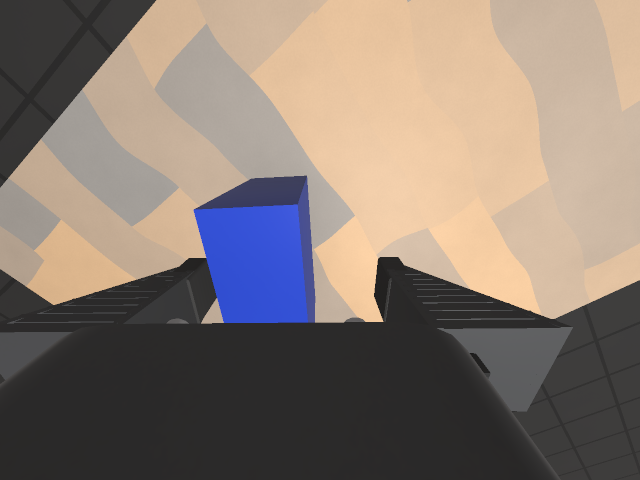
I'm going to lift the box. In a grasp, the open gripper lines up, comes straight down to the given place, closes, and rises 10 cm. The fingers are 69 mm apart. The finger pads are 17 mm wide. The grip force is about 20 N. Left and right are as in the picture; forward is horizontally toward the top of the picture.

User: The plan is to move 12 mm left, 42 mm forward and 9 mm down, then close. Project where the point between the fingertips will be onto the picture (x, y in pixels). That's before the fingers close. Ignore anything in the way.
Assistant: (262, 173)

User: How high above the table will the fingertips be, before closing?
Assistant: 49 mm

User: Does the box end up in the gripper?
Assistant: Yes.

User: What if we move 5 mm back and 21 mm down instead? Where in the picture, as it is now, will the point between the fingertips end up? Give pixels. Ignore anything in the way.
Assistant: (298, 264)

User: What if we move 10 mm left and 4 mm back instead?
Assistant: (272, 286)
